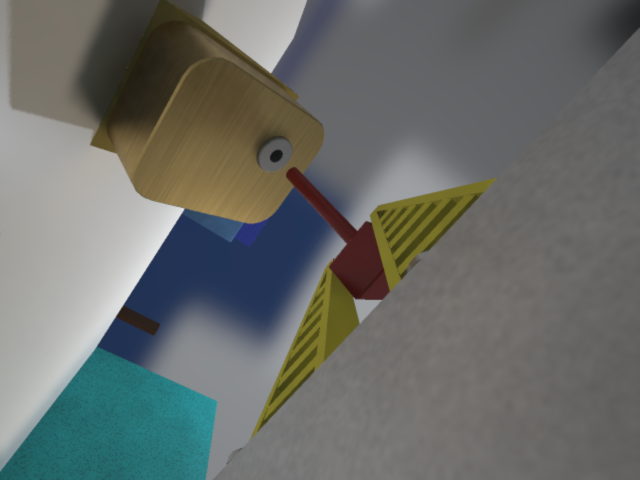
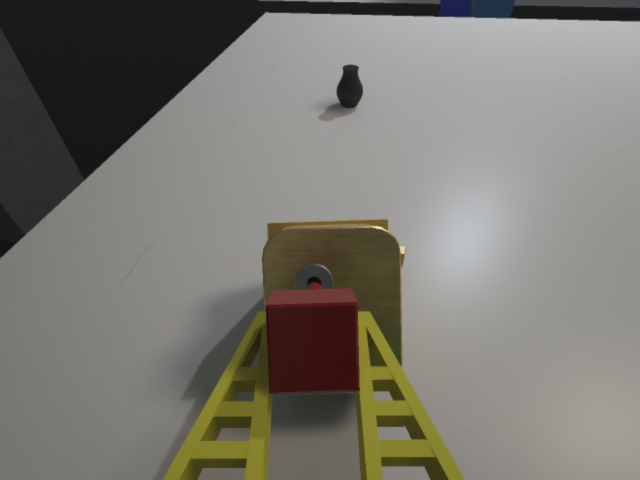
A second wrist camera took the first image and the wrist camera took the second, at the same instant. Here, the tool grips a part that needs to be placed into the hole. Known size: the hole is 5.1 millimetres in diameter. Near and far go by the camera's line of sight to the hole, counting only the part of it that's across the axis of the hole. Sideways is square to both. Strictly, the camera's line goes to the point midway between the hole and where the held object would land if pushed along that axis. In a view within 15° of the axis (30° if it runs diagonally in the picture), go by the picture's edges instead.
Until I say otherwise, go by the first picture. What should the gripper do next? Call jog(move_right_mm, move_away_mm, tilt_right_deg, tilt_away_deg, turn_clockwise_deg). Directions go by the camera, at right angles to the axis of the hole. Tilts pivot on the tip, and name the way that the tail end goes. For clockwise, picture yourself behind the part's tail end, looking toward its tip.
jog(0.1, -0.1, 0, 0, 0)
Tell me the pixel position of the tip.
(292,173)
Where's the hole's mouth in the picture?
(276,156)
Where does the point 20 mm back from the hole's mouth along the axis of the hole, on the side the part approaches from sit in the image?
(307,189)
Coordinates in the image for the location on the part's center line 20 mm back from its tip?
(325,209)
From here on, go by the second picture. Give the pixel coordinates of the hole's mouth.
(314,283)
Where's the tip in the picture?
(314,289)
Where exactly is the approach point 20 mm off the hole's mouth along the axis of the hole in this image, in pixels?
(314,297)
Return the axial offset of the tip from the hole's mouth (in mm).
10.6
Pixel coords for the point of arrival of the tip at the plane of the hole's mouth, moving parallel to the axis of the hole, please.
(314,283)
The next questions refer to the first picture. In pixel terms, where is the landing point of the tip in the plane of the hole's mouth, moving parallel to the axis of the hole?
(276,156)
